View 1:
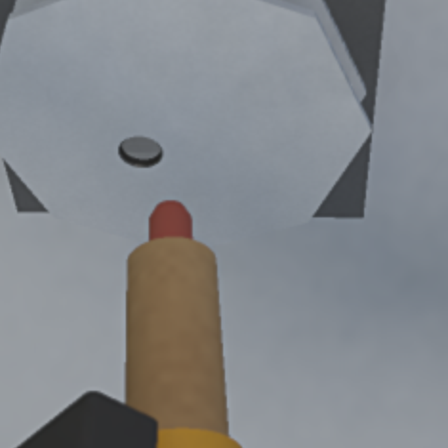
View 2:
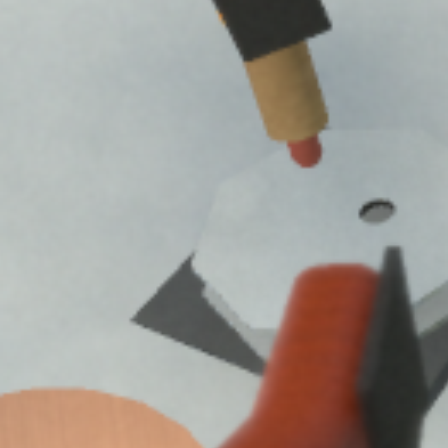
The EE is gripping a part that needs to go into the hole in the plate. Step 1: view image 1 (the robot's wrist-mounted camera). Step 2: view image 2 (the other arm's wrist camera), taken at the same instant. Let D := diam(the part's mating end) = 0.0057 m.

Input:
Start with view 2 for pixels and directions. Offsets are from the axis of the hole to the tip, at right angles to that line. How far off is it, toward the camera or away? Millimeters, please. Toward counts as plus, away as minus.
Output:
+0.8 mm
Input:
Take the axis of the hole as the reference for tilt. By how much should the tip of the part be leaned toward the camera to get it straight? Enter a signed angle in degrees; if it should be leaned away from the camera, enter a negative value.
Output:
-7°
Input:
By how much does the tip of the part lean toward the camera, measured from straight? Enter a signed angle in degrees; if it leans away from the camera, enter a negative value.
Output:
7°
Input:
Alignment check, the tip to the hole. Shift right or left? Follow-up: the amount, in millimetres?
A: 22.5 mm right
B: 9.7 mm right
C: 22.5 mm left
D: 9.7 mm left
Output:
B
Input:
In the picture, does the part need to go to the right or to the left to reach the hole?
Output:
It needs to go to the right.
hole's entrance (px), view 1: x=140, y=152
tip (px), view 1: x=170, y=208
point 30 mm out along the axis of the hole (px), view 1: x=115, y=324
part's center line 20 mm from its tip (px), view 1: x=174, y=352
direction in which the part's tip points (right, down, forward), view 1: [-0.03, -0.68, 0.73]
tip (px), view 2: x=309, y=161
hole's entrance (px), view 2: x=377, y=211
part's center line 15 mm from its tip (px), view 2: x=287, y=92
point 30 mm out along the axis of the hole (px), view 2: x=346, y=90
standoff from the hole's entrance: 17.1 mm
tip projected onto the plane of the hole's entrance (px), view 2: x=329, y=227
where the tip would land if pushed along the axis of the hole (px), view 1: x=179, y=118
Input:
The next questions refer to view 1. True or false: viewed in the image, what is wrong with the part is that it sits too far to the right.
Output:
True
